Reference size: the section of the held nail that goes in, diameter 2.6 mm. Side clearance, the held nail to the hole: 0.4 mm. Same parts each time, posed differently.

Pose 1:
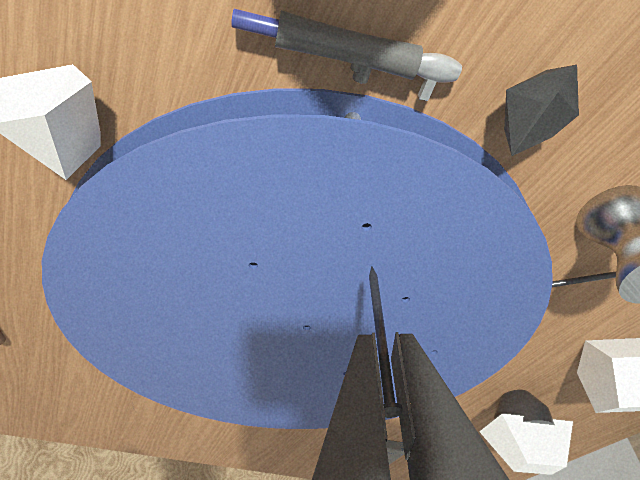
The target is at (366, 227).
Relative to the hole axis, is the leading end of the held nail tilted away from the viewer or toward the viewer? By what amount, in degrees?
0°
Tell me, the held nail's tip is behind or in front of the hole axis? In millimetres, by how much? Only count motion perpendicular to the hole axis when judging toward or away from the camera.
0 mm
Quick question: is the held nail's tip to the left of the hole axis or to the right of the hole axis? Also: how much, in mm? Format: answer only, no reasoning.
0 mm
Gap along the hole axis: 17 mm

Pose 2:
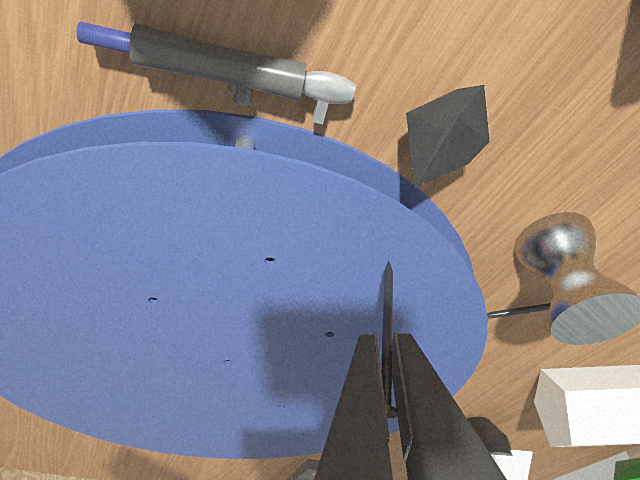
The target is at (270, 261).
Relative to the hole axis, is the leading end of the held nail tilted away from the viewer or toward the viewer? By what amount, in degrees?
Toward, 5°
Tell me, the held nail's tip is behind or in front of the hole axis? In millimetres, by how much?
Behind, 2 mm
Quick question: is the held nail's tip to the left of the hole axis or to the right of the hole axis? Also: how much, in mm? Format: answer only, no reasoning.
Right, 35 mm
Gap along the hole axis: 0 mm

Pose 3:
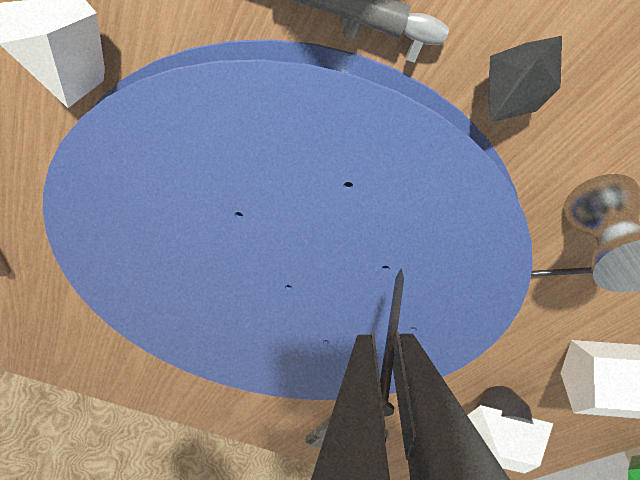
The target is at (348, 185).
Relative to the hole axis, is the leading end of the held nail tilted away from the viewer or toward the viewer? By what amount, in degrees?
Away, 1°
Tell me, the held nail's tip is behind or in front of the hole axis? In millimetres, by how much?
Behind, 9 mm
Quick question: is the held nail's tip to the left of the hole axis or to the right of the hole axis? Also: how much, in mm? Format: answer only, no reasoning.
Right, 17 mm
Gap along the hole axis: 29 mm

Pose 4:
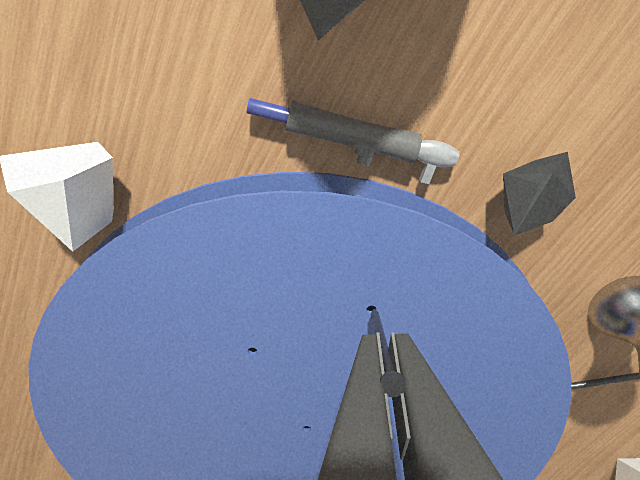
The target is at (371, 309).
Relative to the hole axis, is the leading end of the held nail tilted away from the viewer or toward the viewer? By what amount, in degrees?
Away, 17°
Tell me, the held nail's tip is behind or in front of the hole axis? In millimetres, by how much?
In front, 1 mm
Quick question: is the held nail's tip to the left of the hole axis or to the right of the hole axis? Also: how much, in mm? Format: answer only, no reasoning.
Right, 1 mm
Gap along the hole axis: 1 mm

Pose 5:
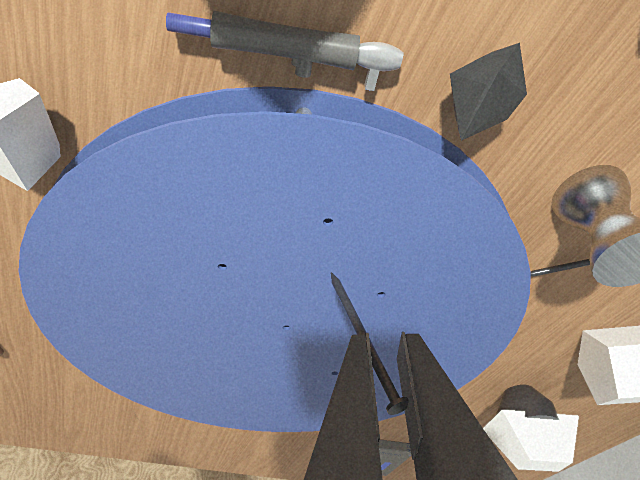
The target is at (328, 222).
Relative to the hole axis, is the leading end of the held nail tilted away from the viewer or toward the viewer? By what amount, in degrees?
0°
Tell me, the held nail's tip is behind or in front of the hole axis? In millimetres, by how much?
Behind, 3 mm
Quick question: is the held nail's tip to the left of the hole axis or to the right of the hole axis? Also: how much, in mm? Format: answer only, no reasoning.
0 mm
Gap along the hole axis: 19 mm

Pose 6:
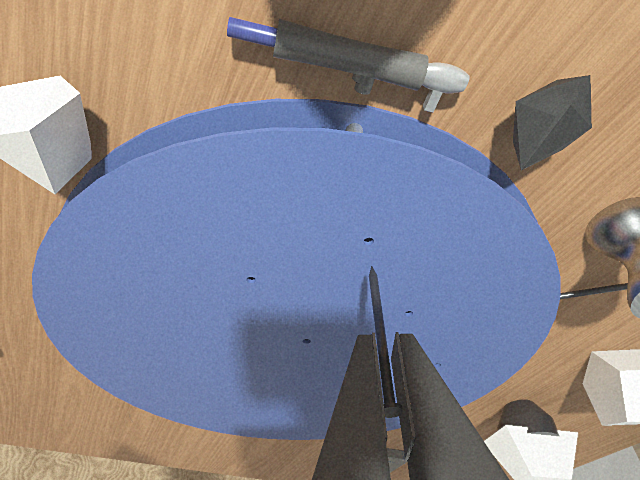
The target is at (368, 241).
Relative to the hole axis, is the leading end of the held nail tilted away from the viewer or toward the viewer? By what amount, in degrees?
0°
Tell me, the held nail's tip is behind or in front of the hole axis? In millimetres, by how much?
0 mm
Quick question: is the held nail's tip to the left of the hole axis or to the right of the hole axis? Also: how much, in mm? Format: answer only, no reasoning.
0 mm
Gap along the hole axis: 10 mm

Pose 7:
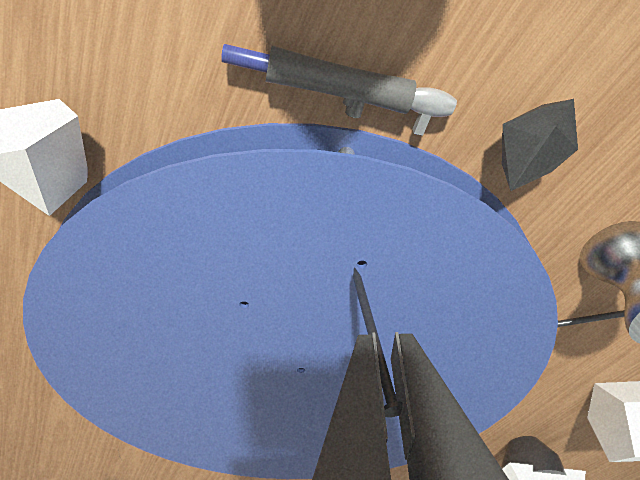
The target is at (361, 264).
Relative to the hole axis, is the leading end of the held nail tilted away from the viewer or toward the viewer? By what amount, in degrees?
Toward, 5°
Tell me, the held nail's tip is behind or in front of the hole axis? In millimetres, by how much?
In front, 4 mm
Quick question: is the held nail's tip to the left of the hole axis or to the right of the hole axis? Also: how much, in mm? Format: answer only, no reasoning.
Left, 2 mm
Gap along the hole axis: 6 mm

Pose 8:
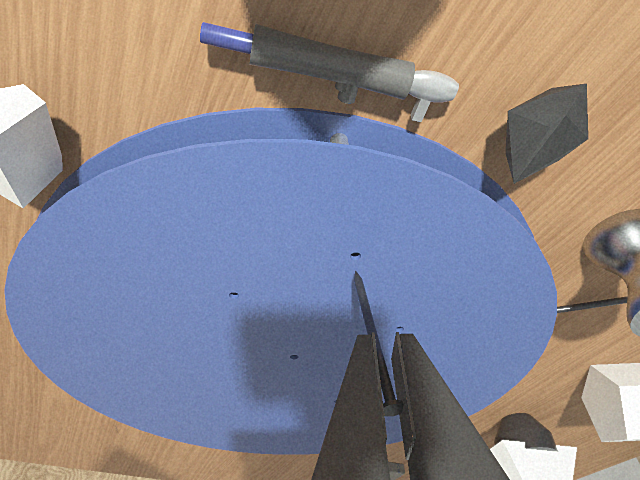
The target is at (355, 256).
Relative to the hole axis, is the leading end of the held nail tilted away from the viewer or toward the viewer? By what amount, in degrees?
Away, 3°
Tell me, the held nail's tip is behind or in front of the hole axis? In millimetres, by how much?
Behind, 3 mm
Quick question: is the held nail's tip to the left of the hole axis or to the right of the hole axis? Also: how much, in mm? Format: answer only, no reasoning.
0 mm
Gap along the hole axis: 3 mm
